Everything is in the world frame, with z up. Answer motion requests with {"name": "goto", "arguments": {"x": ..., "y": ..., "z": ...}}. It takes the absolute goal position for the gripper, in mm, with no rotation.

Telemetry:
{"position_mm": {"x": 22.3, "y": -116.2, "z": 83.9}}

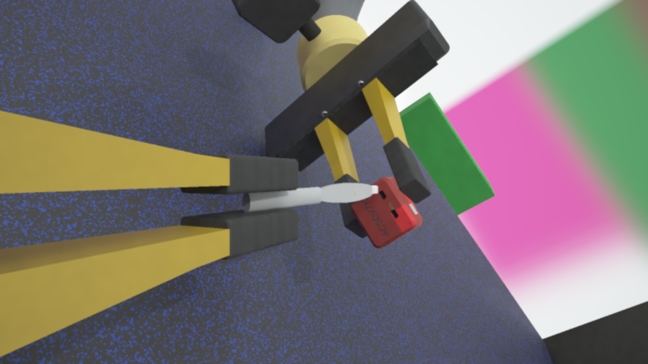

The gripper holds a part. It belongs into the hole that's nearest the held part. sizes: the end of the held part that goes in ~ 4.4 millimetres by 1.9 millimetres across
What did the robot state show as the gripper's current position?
{"x": 22.3, "y": -116.2, "z": 83.9}
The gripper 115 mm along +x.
{"name": "goto", "arguments": {"x": 137.3, "y": -116.2, "z": 83.9}}
